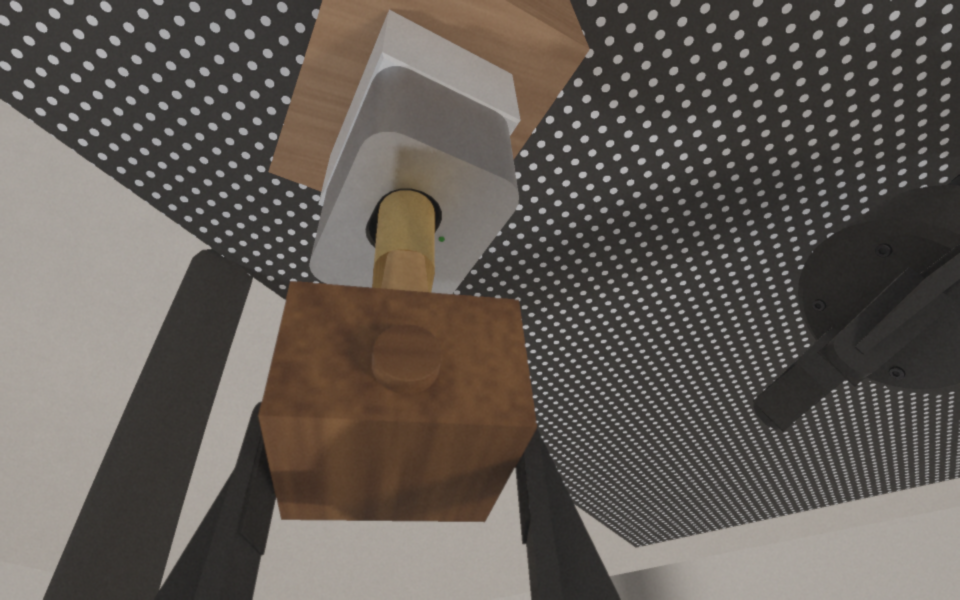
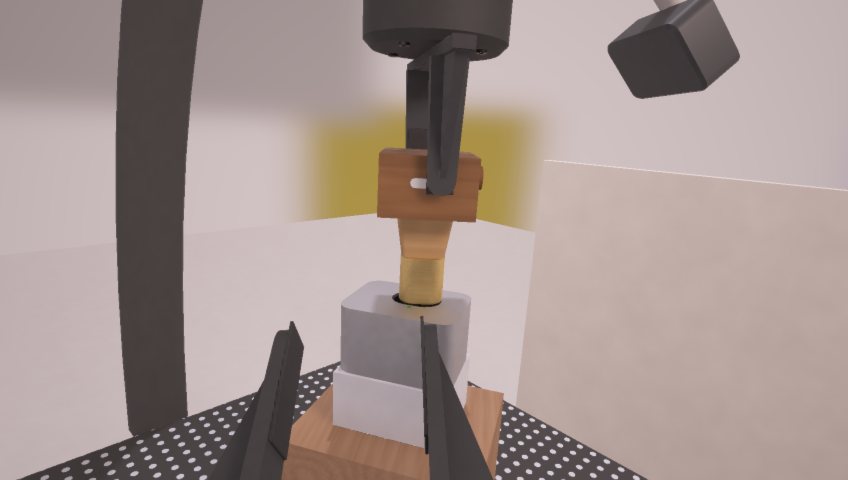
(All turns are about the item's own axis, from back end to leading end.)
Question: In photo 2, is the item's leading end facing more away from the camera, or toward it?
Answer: Away
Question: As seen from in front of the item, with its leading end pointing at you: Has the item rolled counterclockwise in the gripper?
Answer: Yes
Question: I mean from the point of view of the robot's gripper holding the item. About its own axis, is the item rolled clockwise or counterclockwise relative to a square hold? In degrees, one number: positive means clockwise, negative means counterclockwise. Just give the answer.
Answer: +11
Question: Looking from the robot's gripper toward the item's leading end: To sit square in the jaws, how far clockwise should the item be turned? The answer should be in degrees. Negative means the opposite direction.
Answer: -11
